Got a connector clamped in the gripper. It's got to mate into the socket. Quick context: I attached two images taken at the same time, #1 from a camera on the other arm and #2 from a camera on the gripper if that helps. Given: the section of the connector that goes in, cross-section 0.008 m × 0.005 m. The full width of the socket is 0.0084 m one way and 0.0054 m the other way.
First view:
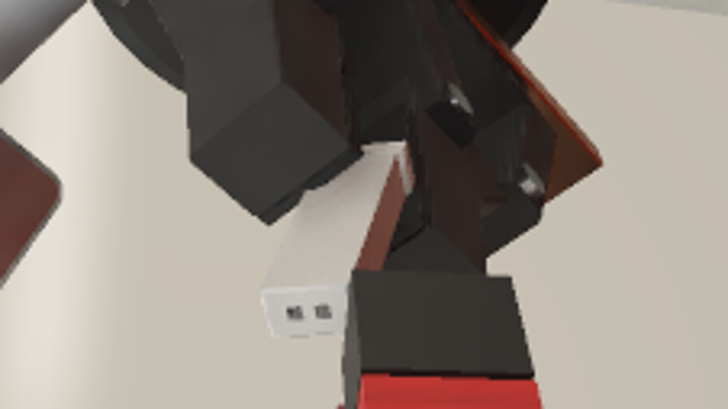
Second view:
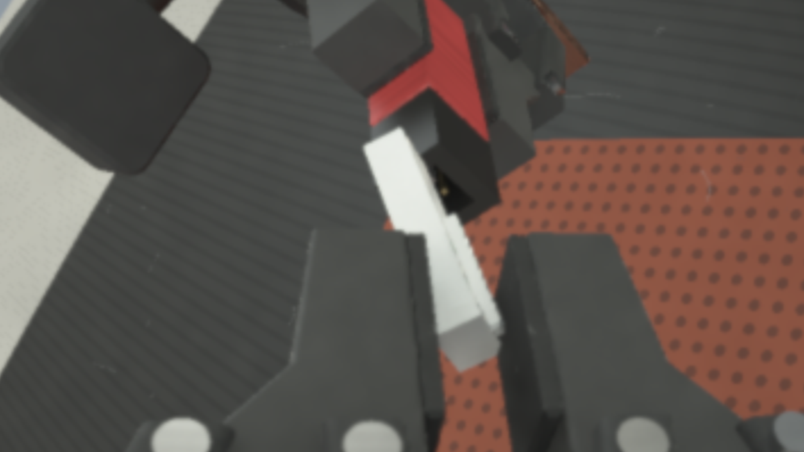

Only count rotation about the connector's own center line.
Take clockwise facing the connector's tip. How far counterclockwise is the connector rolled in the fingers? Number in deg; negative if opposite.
-28
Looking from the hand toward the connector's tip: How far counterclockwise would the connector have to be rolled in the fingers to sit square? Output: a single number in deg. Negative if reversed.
-28
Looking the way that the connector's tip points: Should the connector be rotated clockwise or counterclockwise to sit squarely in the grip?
Clockwise
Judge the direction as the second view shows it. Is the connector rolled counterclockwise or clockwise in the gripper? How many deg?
28° counterclockwise
